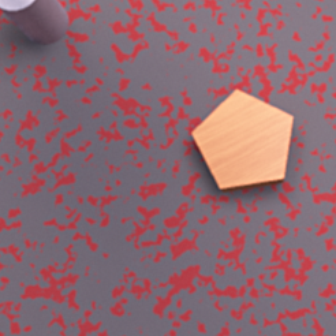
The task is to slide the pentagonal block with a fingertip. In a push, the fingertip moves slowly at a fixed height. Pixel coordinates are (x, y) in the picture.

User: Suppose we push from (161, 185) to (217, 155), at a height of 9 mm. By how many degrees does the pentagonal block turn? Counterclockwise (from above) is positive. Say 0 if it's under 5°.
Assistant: 0
